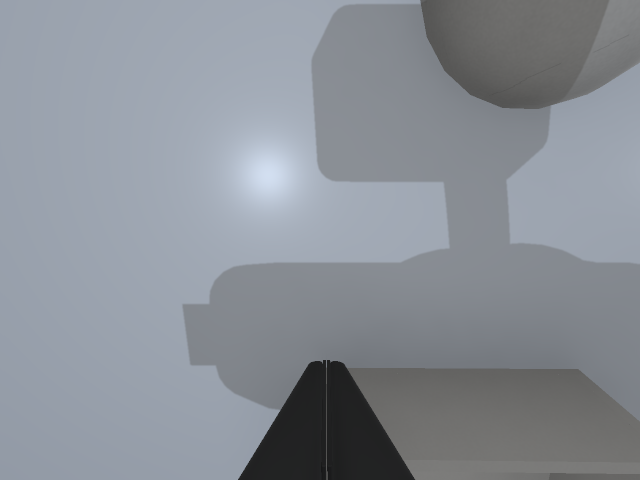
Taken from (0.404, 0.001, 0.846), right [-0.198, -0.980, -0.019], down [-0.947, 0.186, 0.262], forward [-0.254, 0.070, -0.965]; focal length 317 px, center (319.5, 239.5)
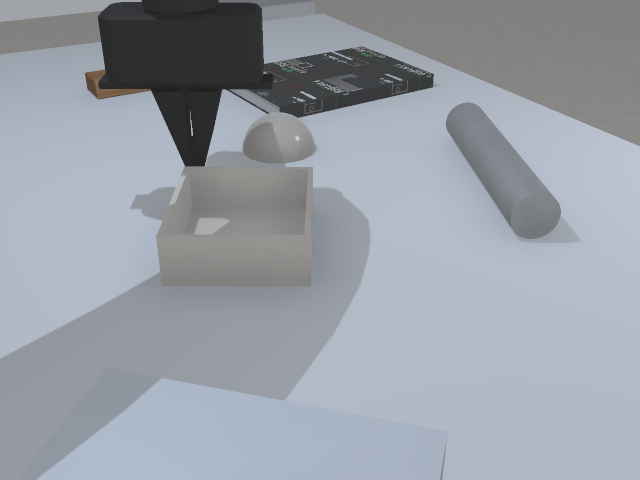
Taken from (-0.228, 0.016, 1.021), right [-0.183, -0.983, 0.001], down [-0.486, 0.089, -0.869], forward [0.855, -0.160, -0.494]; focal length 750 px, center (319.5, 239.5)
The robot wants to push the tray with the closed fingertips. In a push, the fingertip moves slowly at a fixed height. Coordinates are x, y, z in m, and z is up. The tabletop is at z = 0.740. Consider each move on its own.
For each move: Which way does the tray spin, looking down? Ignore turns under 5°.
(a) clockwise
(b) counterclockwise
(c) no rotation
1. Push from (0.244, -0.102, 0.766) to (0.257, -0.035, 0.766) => c
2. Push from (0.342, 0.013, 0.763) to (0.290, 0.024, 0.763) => b
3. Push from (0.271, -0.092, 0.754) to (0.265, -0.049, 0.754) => c
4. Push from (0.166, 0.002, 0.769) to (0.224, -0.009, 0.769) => c
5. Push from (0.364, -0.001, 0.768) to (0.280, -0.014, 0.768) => c
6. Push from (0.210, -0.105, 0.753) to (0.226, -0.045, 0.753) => a
